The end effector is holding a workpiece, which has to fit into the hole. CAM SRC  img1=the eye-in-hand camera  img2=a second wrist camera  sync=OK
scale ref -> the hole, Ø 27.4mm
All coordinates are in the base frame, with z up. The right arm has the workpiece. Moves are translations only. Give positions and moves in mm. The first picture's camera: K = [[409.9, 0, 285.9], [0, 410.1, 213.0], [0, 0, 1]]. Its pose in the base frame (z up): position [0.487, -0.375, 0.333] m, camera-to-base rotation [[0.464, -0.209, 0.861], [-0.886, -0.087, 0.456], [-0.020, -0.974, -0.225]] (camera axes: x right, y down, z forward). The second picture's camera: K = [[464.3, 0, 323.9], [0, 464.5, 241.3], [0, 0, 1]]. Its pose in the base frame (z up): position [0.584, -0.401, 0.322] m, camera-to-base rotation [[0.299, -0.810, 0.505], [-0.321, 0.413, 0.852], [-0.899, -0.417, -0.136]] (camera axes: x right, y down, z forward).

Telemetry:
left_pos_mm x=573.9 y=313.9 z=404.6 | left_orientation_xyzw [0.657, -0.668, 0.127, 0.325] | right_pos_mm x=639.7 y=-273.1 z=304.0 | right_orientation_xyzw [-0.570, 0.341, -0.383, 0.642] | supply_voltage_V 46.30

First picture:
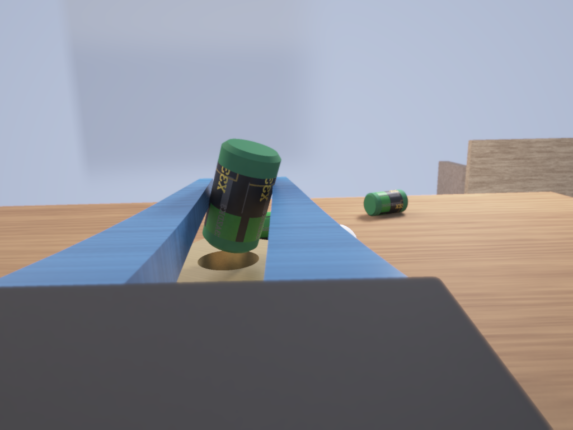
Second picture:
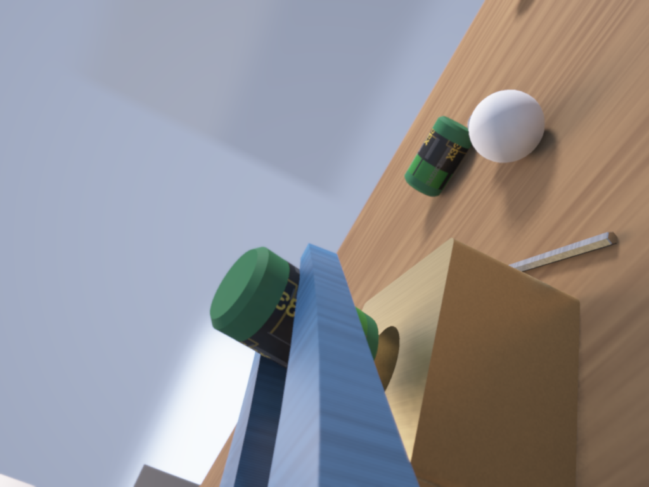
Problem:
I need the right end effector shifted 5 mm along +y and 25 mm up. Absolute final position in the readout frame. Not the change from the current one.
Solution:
x=639.7 y=-268.1 z=329.0

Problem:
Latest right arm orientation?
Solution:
[-0.570, 0.341, -0.383, 0.642]

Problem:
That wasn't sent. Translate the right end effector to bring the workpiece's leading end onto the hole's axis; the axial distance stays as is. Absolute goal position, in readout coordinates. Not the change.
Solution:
x=639.2 y=-272.3 z=304.0
